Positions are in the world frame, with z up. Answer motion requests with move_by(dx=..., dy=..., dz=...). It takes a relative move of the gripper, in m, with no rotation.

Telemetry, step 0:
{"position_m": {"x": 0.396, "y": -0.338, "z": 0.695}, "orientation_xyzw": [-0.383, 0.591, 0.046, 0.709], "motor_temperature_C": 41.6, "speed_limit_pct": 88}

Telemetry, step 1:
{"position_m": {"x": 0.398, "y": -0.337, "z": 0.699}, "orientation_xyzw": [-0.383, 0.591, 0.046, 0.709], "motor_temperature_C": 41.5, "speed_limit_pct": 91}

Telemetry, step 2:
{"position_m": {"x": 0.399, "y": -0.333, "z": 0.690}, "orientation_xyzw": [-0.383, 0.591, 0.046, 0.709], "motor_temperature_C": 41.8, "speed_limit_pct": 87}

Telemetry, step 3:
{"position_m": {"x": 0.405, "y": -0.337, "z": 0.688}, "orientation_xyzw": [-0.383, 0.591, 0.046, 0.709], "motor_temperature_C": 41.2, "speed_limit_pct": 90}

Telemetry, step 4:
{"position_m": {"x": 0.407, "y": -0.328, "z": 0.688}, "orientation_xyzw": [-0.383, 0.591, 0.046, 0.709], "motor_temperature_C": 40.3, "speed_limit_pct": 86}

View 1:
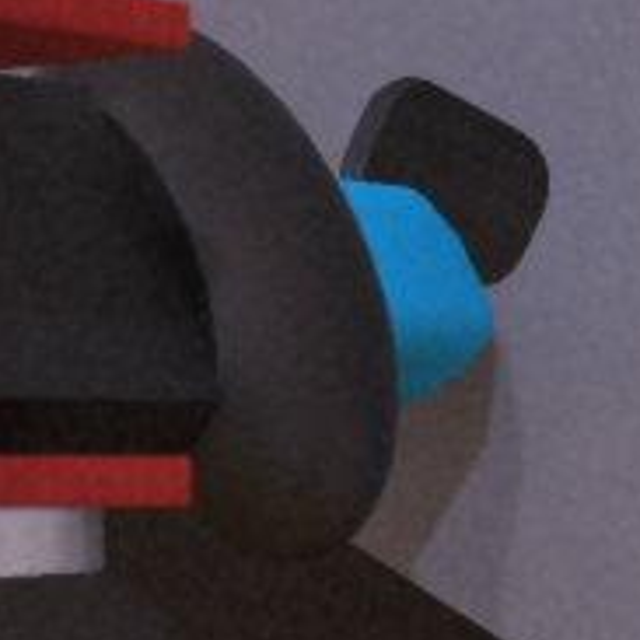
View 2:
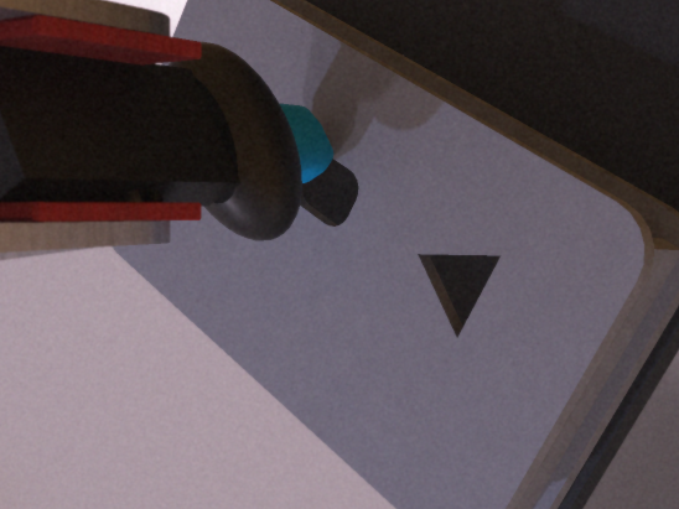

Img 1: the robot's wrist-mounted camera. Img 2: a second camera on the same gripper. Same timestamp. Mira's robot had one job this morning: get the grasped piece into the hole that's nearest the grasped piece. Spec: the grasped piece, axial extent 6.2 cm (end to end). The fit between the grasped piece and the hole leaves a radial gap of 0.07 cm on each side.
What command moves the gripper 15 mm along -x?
move_by(dx=-0.015, dy=0.000, dz=0.000)
